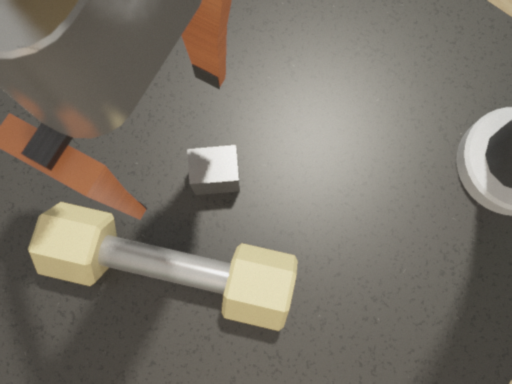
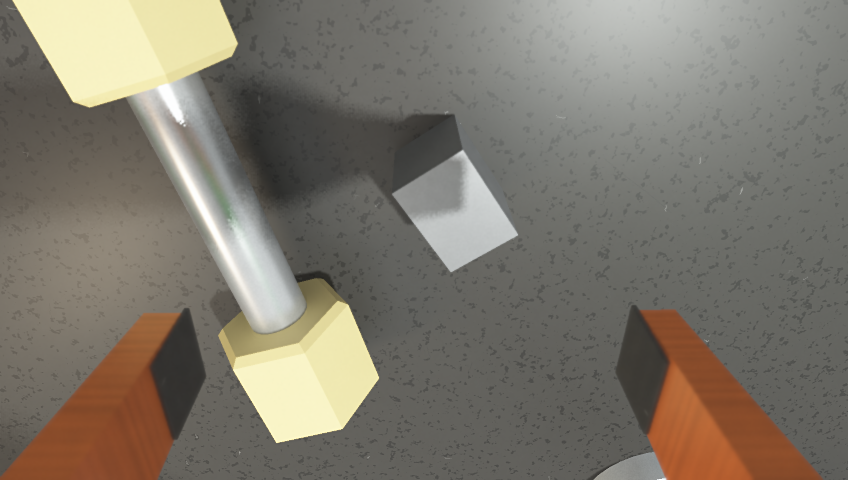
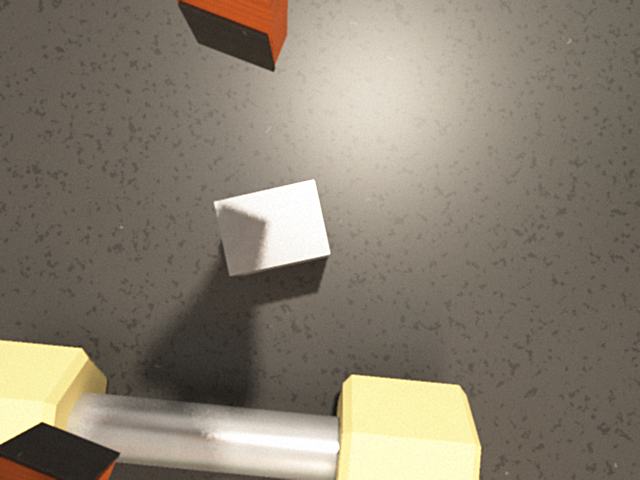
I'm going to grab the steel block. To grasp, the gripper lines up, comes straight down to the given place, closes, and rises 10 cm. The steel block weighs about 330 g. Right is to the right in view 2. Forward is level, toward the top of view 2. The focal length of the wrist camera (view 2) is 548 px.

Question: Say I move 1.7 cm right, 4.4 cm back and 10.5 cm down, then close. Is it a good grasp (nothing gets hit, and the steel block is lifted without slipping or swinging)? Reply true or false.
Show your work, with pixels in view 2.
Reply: Open fingertips: (347, 257) and (558, 256)
Their height above the table: 1.6 cm
Way in: clear.
The fingers overlap it by 2.4 cm from their tips.
They meet a corner or a slope.
That's too steep for friction to hold.
Answer: false

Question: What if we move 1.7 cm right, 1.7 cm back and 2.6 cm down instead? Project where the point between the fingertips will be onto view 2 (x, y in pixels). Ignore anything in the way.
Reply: (479, 325)

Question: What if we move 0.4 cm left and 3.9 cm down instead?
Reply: (396, 245)

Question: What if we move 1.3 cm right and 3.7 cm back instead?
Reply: (466, 462)

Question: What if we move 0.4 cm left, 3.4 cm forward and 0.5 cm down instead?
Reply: (385, 181)

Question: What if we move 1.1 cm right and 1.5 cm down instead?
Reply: (460, 296)

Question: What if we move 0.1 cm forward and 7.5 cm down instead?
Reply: (411, 187)

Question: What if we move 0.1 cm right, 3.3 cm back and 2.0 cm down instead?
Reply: (418, 387)
